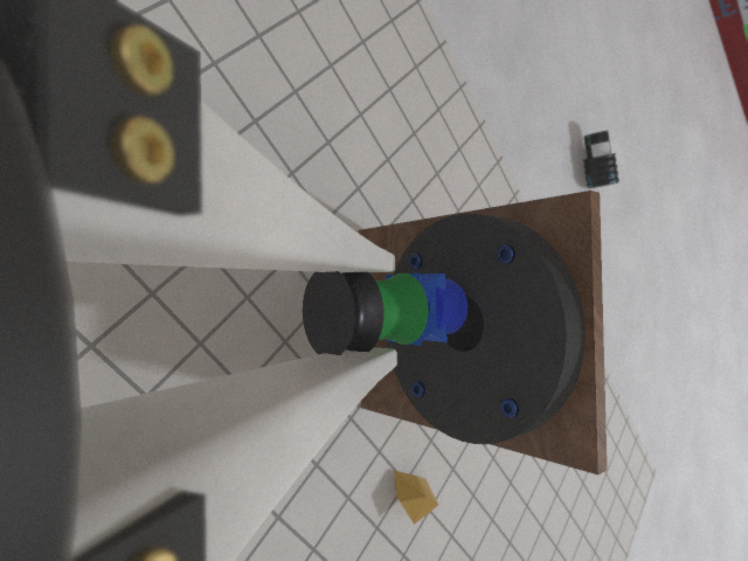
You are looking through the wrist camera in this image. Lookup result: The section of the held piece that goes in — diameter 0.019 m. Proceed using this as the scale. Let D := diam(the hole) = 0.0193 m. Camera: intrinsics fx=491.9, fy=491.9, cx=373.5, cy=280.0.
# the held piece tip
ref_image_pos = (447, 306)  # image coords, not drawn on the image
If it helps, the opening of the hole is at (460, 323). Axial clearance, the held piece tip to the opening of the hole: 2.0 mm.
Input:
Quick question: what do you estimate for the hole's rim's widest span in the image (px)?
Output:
57
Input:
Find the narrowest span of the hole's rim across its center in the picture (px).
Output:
43
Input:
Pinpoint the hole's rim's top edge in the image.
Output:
(458, 295)
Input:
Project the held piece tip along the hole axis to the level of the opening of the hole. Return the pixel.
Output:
(451, 306)
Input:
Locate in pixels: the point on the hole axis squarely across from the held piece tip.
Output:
(456, 323)
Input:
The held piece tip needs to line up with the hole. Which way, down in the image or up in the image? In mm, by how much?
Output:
6.1 mm down
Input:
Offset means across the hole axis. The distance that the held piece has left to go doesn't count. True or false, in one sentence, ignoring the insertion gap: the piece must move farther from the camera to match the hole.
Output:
False, it must not move farther from the camera.
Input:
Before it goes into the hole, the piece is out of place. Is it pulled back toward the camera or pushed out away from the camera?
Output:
Pushed out
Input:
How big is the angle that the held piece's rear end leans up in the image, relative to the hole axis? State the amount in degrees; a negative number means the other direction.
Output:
0
